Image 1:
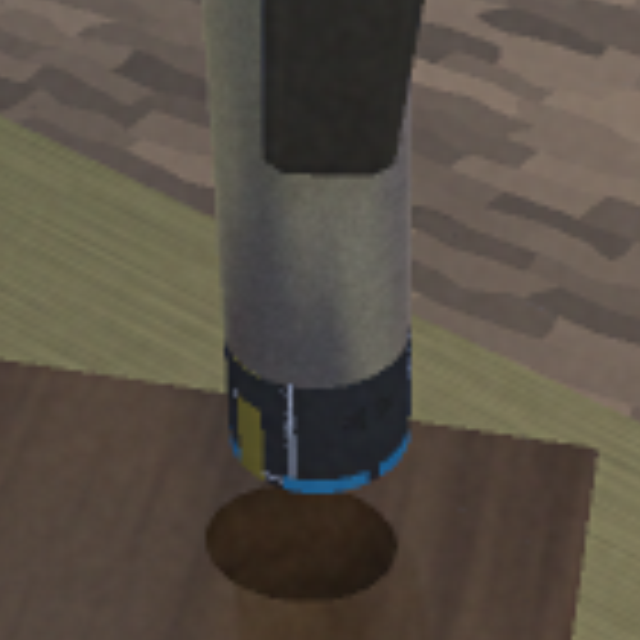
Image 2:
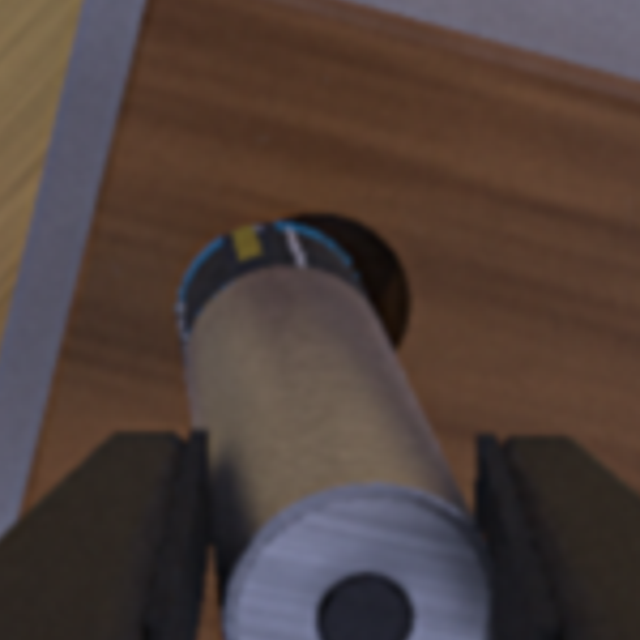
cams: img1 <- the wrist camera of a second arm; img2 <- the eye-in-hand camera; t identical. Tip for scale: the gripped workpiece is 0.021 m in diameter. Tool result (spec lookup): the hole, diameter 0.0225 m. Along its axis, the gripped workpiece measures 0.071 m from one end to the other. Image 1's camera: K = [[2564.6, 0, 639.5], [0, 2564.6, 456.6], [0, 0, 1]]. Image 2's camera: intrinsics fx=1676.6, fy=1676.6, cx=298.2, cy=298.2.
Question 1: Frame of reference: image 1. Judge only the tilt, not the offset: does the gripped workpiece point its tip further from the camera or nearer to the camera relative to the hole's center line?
Further
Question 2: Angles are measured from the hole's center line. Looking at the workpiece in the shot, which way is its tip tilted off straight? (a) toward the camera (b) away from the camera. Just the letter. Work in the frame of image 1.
b
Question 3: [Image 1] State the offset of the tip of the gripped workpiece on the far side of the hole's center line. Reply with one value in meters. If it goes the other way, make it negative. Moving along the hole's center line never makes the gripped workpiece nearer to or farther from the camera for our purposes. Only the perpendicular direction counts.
0.006
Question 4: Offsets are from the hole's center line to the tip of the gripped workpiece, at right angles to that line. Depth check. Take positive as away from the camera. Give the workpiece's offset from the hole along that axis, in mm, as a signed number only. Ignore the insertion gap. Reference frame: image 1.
+6
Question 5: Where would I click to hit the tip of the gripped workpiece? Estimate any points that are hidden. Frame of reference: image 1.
(320, 432)
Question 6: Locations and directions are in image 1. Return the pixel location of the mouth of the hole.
(301, 541)
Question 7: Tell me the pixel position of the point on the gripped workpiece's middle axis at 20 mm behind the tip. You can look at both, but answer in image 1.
(316, 303)
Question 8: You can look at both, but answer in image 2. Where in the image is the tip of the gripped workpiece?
(270, 310)
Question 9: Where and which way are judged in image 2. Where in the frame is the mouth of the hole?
(317, 304)
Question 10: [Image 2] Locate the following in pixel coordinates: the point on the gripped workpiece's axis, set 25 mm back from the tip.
(295, 391)
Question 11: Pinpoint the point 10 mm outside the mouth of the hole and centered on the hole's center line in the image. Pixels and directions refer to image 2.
(317, 324)
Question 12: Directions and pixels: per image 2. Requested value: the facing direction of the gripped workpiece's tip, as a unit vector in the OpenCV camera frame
[-0.11, -0.31, 0.94]
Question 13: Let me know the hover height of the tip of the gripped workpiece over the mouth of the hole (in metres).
0.012
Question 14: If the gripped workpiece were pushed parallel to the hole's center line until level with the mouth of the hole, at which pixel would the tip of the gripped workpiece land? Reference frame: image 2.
(272, 287)
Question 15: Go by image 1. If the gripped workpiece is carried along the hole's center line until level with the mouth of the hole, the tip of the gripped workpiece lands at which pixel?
(314, 513)
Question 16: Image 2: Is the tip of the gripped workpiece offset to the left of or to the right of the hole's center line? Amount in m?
0.005 m left
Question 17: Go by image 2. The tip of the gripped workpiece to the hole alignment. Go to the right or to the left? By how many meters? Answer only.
0.005 m right
